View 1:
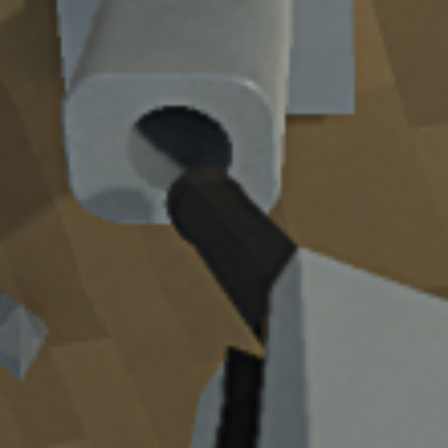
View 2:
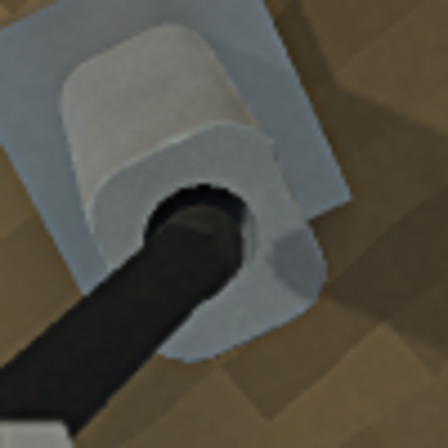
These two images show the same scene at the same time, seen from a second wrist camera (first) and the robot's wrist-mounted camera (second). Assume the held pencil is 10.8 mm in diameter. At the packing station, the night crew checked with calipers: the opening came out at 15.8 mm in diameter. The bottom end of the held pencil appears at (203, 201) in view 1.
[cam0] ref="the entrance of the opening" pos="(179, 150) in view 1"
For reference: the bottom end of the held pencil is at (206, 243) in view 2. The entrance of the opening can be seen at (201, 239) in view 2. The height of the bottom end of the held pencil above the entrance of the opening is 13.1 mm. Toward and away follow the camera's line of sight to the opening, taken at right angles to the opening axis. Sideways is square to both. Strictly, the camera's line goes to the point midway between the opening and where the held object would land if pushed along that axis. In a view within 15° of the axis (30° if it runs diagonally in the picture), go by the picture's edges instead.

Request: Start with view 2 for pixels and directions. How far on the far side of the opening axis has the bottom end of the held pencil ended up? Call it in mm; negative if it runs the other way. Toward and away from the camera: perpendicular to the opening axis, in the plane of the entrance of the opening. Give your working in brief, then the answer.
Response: View 2: leading end at (206, 243), opening at (201, 239)
View 1: leading end at (203, 201), opening at (179, 150)
Let g be the gap along the axis, d the offset away from view 2's camera, and s the offset to the right in view 2
s ≈ 0.4 mm
In view 2 it looks 0.7 mm out along the axis: 0.39 g + 0.92 d = 0.7
In view 1 it looks 6.7 mm out along the axis: 0.53 g + 0.14 d + 0.84 s = 6.7
Solving: g = 13.3 mm, d = -4.9 mm
So: -4.9
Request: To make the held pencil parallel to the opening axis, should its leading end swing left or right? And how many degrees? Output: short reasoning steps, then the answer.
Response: Leading end at (206, 243)
50 mm back along its center line: (55, 387)
If it were straight, that would be at (280, 428)
The difference has a component of 194.2 px left
At about 10.16 px/mm, that's 194.2 / 10.16 = 19.1 mm
Its tail end leans asin(19.1 / 50) = 22° that way, so its leading end points right
So: Left, 22°
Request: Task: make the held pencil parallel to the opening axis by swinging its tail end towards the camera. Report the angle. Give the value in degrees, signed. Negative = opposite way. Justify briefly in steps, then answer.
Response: Leading end at (206, 243)
50 mm back along its center line: (55, 387)
If it were straight, that would be at (280, 428)
The difference has a component of 97.2 px closer to the camera
At about 9.01 px/mm, that's 97.2 / 9.01 = 10.8 mm
Its tail end leans asin(10.8 / 50) = 12° that way, so its leading end points farther from the camera
So: -12
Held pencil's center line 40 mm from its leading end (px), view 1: (254, 264)
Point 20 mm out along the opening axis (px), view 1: (164, 223)
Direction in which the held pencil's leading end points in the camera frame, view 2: [0.41, -0.35, 0.84]
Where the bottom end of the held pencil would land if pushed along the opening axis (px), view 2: (191, 208)
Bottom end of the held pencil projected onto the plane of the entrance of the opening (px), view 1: (211, 155)
